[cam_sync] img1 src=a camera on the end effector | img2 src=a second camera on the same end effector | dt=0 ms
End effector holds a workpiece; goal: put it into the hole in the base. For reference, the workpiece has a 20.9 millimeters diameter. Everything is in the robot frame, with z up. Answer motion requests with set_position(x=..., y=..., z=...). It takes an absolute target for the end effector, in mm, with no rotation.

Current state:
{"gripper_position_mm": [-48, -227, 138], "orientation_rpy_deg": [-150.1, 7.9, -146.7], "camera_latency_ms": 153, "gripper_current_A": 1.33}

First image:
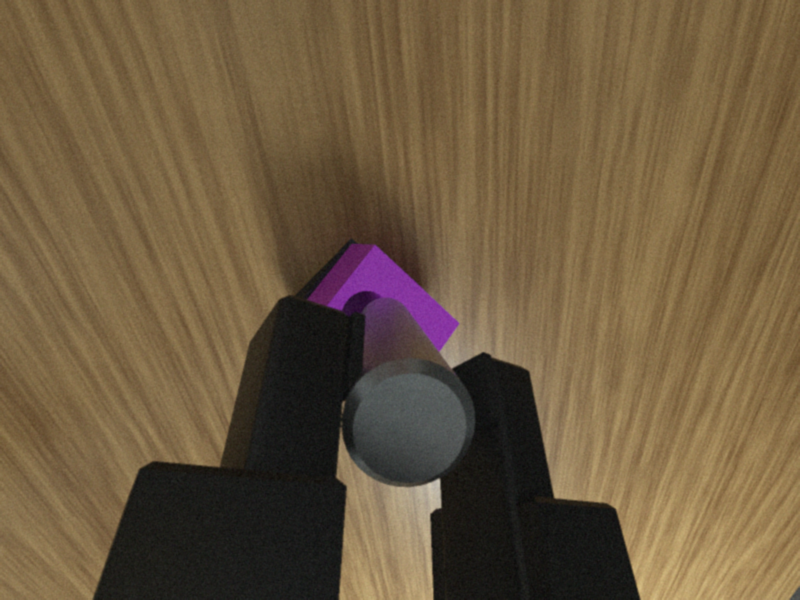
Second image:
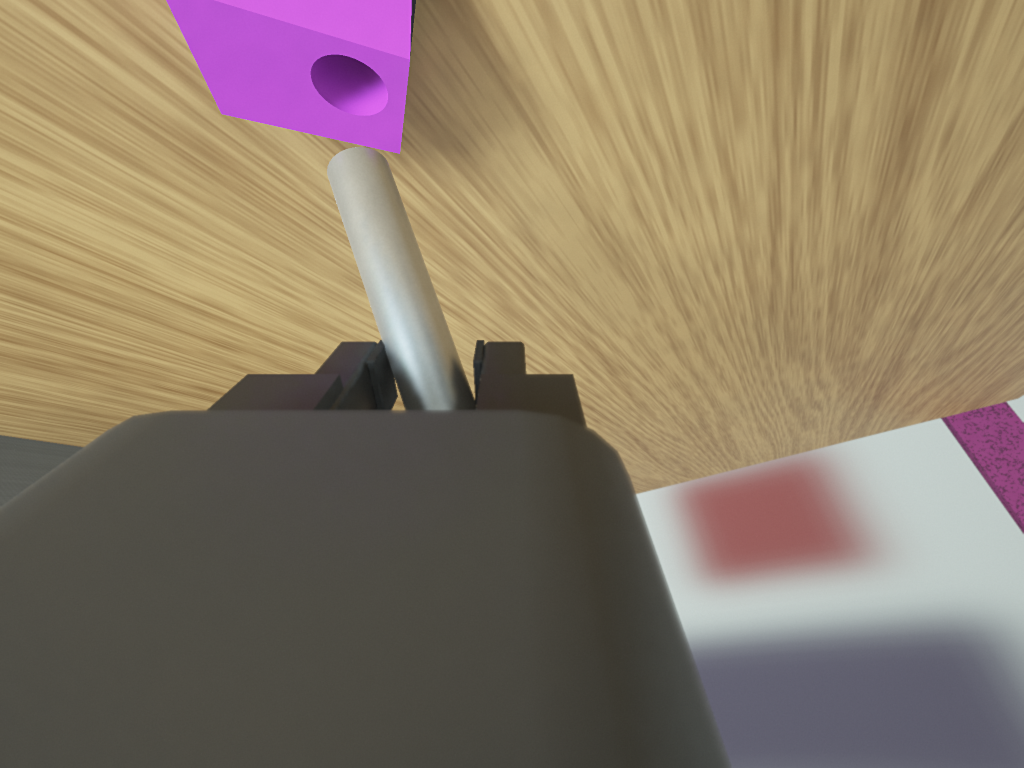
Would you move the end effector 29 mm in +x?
set_position(x=-19, y=-227, z=138)
